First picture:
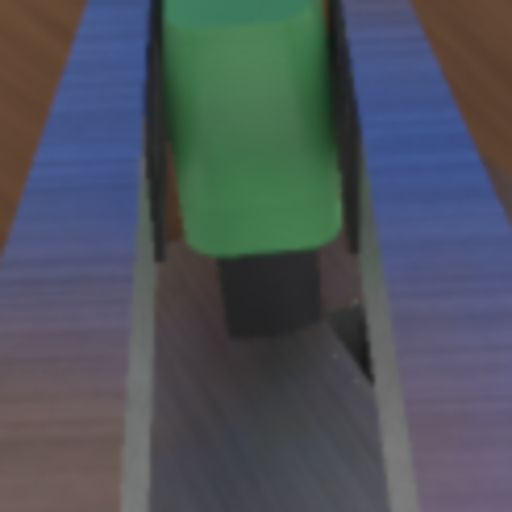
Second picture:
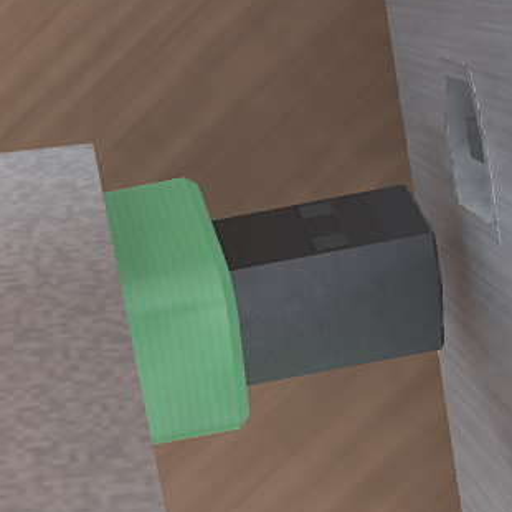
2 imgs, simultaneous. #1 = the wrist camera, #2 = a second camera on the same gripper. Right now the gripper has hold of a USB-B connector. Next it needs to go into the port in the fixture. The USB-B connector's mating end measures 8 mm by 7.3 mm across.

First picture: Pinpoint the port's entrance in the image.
[390, 332]

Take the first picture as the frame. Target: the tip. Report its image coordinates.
[274, 298]

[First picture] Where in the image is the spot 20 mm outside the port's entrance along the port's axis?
[374, 131]

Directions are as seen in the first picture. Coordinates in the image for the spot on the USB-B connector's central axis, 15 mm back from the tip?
[257, 157]

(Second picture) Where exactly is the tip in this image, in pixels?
[423, 259]

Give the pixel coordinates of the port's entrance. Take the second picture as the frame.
[466, 146]

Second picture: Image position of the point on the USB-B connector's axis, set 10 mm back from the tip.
[254, 291]

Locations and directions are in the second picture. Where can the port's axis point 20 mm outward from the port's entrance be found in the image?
[104, 214]

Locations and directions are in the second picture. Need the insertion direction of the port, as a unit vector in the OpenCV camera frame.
[0.98, -0.18, -0.09]

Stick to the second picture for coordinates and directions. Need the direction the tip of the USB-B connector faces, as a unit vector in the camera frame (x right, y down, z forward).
[0.98, -0.19, -0.04]

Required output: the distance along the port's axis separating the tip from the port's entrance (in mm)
2

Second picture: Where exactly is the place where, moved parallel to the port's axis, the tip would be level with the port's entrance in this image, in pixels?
[460, 253]

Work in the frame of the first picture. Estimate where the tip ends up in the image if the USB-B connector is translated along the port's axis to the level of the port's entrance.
[277, 318]

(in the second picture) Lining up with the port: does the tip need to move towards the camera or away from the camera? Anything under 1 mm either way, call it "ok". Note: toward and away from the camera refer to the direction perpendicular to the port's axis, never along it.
Towards

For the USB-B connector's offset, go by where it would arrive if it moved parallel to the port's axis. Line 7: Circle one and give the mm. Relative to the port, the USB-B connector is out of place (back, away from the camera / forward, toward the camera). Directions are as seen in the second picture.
Back, away from the camera, 7 mm

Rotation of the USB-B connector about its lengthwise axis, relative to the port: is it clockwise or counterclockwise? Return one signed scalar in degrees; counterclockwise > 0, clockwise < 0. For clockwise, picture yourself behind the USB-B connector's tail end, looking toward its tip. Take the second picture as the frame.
-23

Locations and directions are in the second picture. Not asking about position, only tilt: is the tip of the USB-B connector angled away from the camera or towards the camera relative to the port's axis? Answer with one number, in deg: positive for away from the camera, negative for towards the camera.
3

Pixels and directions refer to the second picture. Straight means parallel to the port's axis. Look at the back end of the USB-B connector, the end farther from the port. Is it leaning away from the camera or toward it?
Toward it

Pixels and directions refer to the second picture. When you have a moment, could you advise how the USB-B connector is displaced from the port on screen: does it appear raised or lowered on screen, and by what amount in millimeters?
Lowered, 6 mm

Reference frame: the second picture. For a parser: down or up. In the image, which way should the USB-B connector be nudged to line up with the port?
up

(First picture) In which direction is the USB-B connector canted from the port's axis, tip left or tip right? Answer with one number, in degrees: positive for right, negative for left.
-1

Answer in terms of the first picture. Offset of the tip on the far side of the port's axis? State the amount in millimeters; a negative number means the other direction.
3

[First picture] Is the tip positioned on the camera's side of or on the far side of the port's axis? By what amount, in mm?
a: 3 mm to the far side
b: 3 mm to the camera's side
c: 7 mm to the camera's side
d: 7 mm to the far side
a
